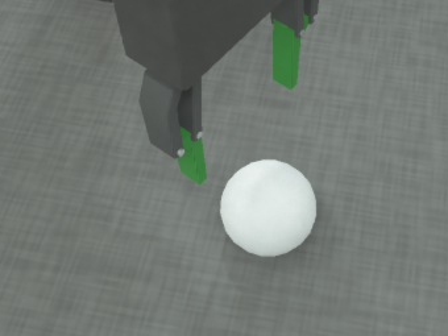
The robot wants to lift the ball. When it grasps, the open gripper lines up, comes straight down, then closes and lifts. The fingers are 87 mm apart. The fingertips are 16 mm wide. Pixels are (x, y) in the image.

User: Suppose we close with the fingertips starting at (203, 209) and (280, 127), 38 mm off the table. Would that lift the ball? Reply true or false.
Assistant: false
